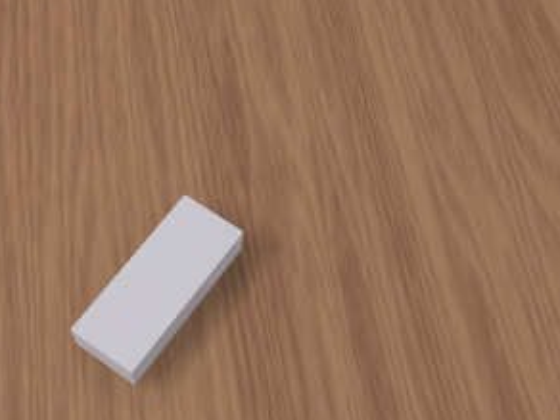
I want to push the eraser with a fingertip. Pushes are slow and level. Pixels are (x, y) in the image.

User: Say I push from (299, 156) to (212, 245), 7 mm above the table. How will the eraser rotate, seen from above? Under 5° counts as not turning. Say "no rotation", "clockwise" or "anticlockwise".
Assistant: no rotation
